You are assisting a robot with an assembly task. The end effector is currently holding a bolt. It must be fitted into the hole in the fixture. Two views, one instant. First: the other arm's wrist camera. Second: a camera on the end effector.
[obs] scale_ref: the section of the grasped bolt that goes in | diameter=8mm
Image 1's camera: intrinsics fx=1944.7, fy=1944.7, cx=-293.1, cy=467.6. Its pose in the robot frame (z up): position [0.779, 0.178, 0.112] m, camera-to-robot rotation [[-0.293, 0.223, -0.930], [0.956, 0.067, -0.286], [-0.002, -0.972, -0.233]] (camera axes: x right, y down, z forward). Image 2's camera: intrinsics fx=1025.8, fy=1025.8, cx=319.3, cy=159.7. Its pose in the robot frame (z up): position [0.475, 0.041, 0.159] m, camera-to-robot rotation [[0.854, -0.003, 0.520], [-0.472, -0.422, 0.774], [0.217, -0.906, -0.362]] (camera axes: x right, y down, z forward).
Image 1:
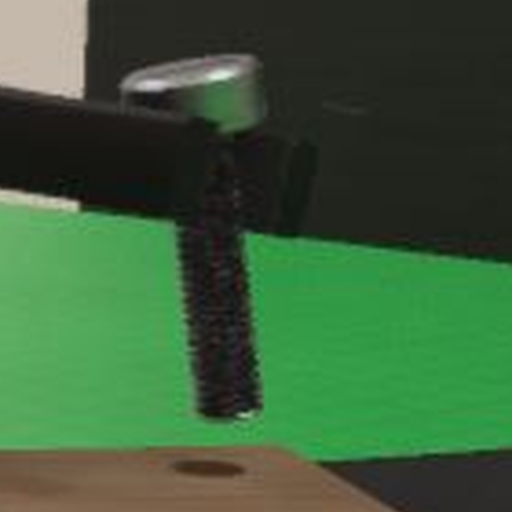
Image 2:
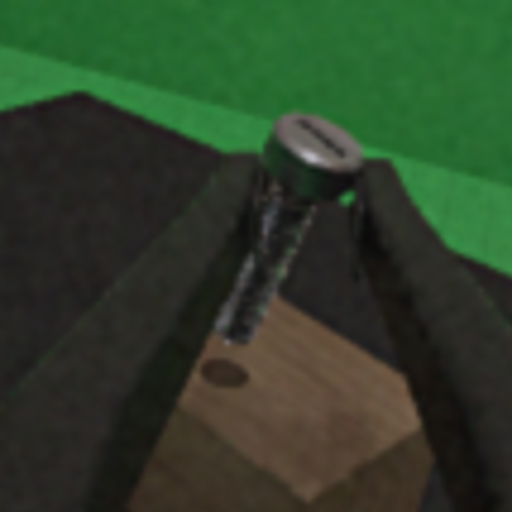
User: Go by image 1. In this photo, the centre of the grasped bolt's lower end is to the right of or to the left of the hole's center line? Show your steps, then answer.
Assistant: Leading end at [229, 412], hole at [208, 468]
Gap along the axis ≈ 7.0 mm
Pushed straight in, it lands at [226, 471]
Its miss has a component of 17.9 px right
Scale that way ≈ 8.91 px/mm
Offset = 17.9 / 8.91 = 2.0 mm
Answer: right

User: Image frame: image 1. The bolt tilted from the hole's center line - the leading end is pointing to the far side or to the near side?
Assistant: far side

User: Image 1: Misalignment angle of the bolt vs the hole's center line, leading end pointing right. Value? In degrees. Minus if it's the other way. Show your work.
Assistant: Leading end at [229, 412]
30 mm back along its center line: [199, 154]
If it were straight, that would be at [246, 148]
The difference has a component of 46.3 px left
At about 9.32 px/mm, that's 46.3 / 9.32 = 5.0 mm
Its top leans asin(5.0 / 30) = 10° that way, so its leading end points right
Answer: +10

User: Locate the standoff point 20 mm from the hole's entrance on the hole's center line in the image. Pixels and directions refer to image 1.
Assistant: [218, 298]

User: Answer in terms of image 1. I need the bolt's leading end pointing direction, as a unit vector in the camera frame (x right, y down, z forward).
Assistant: [0.19, 0.94, 0.28]

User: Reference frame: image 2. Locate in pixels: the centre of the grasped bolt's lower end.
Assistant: [231, 331]

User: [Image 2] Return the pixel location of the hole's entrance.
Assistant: [223, 373]

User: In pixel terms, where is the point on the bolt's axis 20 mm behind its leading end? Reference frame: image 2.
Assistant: [274, 238]

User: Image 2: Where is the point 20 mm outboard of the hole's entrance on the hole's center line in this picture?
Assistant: [246, 271]

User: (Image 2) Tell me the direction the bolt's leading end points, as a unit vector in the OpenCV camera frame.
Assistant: [-0.38, 0.82, 0.42]

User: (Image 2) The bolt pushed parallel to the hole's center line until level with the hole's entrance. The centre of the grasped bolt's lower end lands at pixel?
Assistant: [224, 365]

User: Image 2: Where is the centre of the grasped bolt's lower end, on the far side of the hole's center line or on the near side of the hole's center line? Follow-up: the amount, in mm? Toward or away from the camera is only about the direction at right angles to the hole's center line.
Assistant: 2.3 mm to the far side

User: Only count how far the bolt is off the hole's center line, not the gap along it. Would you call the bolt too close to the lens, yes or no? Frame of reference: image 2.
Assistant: No
